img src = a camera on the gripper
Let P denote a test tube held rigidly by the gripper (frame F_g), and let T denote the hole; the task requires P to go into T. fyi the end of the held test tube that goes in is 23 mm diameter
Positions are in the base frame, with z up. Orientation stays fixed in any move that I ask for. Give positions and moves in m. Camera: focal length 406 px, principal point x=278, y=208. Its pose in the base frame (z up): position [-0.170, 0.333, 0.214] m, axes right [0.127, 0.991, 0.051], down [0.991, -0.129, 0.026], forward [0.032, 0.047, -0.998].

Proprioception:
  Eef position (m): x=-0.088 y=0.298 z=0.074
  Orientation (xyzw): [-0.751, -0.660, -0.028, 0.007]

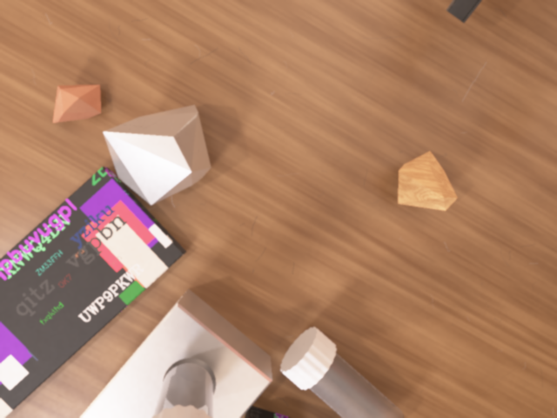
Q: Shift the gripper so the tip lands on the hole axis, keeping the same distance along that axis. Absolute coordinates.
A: x=-0.086 y=0.297 z=0.074
